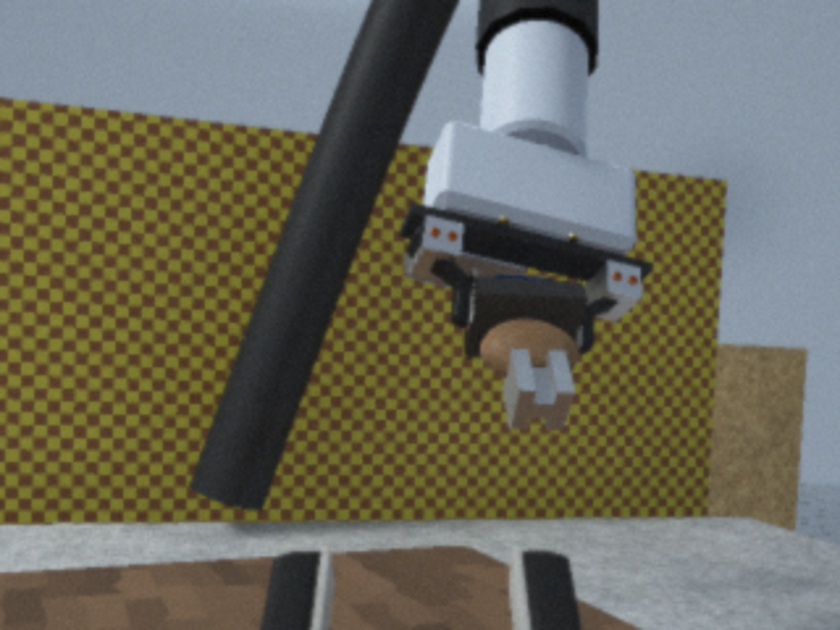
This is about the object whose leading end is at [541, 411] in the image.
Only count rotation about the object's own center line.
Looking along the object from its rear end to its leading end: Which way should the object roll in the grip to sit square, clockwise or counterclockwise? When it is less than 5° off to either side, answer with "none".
counterclockwise
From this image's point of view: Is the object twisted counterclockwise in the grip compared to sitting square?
yes
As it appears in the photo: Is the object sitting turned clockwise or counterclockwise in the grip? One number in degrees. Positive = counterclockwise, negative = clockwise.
11
